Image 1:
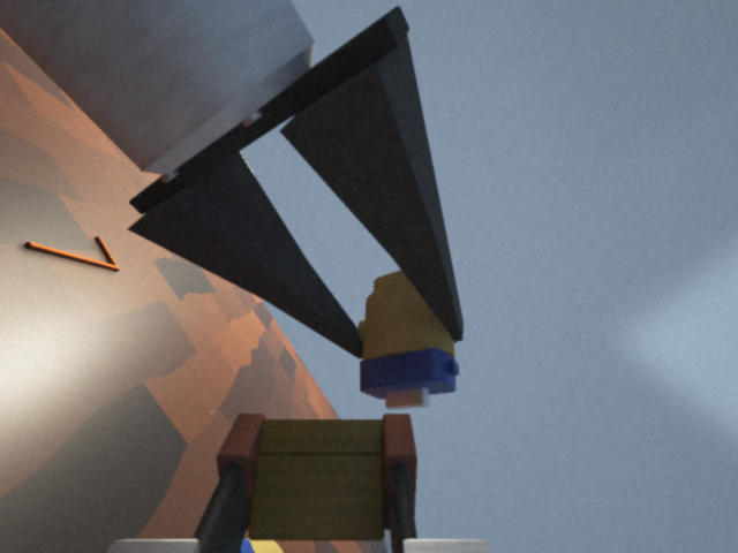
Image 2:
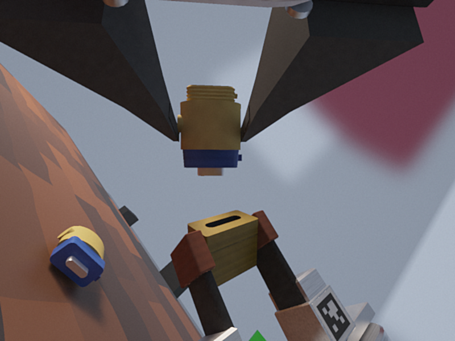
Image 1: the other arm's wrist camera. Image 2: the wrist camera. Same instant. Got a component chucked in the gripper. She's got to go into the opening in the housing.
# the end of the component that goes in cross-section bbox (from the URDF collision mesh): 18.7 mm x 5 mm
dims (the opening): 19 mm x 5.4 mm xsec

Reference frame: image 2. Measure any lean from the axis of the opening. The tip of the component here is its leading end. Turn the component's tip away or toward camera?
away

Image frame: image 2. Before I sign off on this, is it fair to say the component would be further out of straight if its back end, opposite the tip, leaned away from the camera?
Yes

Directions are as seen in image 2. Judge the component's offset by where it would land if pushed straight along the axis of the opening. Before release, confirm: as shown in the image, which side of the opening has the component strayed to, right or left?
Left

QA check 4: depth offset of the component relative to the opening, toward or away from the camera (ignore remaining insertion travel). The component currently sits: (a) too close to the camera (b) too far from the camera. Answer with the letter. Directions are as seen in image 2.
b

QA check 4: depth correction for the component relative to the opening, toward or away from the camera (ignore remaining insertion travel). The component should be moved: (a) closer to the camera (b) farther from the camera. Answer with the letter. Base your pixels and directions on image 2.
a

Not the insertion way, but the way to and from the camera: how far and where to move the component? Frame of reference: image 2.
53.6 mm closer to the camera
